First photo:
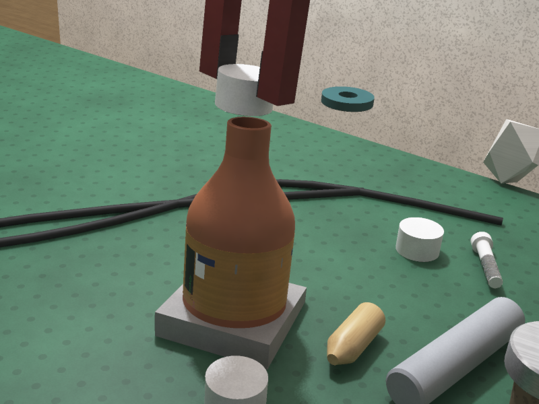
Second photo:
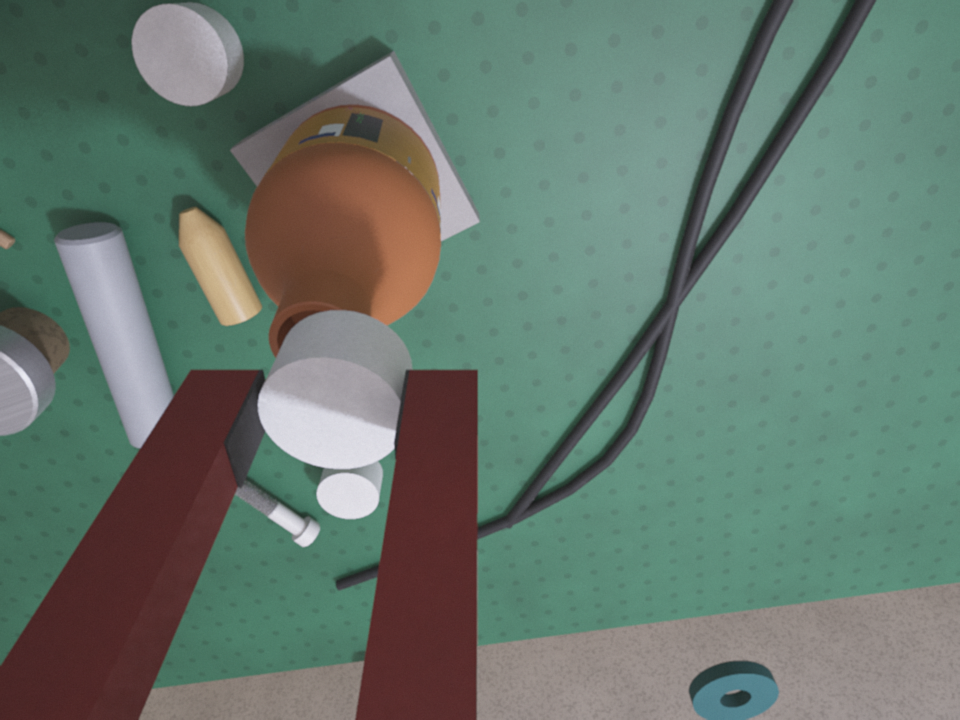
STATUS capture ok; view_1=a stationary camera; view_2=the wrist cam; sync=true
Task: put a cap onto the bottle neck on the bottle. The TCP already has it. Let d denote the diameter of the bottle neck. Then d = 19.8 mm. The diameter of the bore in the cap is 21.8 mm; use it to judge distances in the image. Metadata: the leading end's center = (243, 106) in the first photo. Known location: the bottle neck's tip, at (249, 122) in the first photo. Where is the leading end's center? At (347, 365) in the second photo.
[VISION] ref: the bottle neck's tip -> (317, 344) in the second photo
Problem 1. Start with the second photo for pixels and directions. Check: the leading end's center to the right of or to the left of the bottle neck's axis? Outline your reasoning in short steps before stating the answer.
Leading end at (347, 365), bottle neck at (317, 344)
Gap along the axis ≈ 5.5 mm
Pushed straight on, it lands at (350, 350)
Its miss has a component of 33.4 px to the right
Scale that way ≈ 4.96 px/mm
Offset = 33.4 / 4.96 = 6.7 mm
=> right
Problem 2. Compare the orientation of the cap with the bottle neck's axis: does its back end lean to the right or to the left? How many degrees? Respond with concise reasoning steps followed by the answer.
Leading end at (347, 365)
10 mm back along its center line: (338, 396)
If it were straight, that would be at (341, 396)
The difference has a component of 3.1 px to the left
At about 5.43 px/mm, that's 3.1 / 5.43 = 0.6 mm
Its back end leans asin(0.6 / 10) = 3° that way, so its leading end points to the right
=> 3 degrees left
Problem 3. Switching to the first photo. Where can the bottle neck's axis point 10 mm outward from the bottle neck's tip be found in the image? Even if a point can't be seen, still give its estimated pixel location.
(251, 100)
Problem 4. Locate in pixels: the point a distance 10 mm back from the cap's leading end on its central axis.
(246, 85)
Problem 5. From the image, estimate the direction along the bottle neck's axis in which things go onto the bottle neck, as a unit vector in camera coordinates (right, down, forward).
[-0.09, 0.92, 0.39]
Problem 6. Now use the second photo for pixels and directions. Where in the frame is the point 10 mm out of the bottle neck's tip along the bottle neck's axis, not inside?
(309, 372)
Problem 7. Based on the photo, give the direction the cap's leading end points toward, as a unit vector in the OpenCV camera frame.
[0.00, -0.58, 0.82]
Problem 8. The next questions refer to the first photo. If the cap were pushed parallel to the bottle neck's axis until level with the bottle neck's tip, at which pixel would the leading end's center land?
(242, 118)
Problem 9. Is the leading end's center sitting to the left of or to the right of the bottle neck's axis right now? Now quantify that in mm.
3.2 mm left
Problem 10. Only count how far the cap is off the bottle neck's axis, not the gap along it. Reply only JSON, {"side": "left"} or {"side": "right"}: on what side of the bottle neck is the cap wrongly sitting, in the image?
{"side": "left"}
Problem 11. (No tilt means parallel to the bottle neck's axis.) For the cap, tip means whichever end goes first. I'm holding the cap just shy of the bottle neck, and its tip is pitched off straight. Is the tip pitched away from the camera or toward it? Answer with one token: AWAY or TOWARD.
AWAY
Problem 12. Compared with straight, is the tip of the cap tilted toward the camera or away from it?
The tip is tilted 3° away from the camera.
